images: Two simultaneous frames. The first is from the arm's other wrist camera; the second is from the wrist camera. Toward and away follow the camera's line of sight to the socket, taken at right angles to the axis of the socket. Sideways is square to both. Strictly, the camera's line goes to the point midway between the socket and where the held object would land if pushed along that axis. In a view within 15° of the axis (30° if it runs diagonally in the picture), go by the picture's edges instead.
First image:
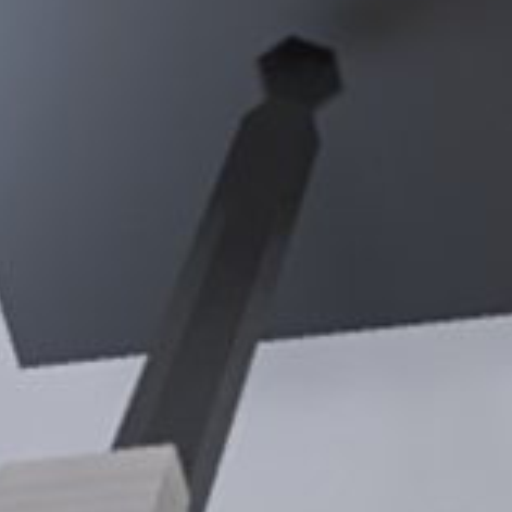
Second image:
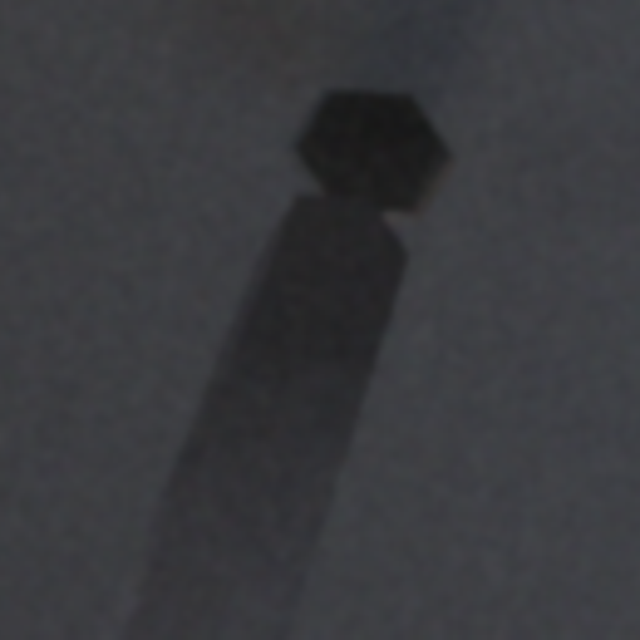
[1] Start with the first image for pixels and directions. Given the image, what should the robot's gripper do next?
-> It's lined up and straight, so guide it straight in.
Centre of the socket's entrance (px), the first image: [299, 76]
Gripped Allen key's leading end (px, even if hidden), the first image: [282, 127]
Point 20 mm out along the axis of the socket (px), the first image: [255, 199]
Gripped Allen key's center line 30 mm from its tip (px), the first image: [204, 348]
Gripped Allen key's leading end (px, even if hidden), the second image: [337, 247]
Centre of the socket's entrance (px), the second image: [371, 156]
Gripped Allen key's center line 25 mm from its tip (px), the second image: [221, 568]
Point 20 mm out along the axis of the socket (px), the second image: [290, 379]
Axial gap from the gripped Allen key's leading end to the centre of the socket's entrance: 8.9 mm
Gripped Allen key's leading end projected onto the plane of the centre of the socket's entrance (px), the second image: [371, 155]
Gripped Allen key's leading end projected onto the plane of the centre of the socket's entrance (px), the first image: [300, 76]
